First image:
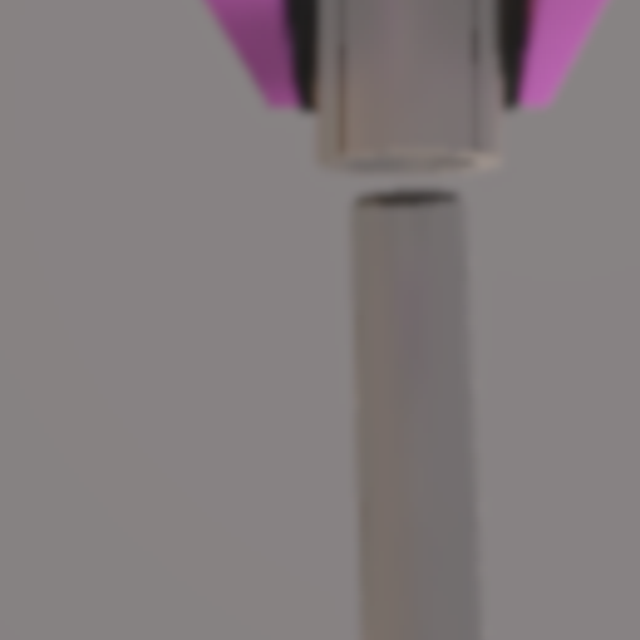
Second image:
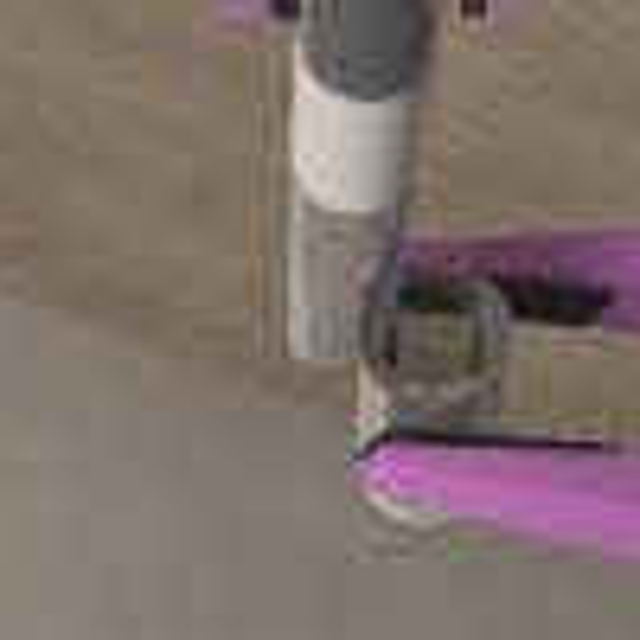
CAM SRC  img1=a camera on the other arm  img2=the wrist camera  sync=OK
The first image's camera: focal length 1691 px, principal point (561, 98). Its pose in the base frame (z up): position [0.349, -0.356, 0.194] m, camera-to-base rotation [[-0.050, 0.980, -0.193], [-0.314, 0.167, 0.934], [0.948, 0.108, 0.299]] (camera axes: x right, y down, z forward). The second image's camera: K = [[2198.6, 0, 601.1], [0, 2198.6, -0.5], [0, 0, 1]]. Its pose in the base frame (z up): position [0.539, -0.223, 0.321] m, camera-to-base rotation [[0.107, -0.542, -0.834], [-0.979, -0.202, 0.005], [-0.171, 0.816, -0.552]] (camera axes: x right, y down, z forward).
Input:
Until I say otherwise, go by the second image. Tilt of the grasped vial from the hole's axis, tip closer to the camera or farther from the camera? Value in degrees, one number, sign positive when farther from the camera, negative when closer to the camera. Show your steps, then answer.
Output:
If it were straight, the grasped vial would be seen about 20° from end-on
It's seen about 19° from end-on
Its tail end leans 20 - 19 = 1° closer to the camera, so its tip points farther from the camera
So: 1
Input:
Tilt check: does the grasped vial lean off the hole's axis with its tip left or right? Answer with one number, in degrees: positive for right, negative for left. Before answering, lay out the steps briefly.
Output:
Tip at (338, 327)
50 mm back along its center line: (358, 132)
If it were straight, that would be at (331, 122)
The difference has a component of 26.7 px right
At about 12.08 px/mm, that's 26.7 / 12.08 = 2.2 mm
Its tail end leans asin(2.2 / 50) = 3° that way, so its tip points left
So: -3
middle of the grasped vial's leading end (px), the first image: (408, 198)
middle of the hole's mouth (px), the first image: (410, 163)
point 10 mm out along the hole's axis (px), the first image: (411, 278)
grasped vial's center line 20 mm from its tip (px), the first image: (415, 416)
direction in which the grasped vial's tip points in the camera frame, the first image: [-0.05, -0.98, 0.21]
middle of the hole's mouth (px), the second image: (435, 333)
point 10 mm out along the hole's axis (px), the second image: (438, 299)
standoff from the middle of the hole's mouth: 1.9 mm
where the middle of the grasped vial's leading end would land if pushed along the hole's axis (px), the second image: (339, 333)
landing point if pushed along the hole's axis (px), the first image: (408, 177)
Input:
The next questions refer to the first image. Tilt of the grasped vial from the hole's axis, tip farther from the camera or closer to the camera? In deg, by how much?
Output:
3 degrees farther
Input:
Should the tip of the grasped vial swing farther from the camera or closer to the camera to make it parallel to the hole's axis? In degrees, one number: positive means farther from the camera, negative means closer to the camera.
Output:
-3
